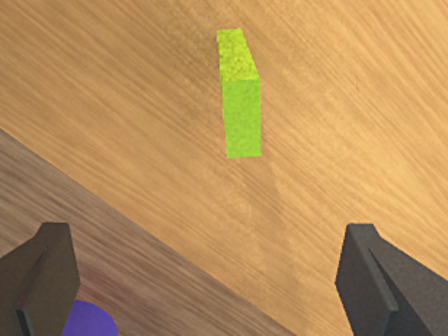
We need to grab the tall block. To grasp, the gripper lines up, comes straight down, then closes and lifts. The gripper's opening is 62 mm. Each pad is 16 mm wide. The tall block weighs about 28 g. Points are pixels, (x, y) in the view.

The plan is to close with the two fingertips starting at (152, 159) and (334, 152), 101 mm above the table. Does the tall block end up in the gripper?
No
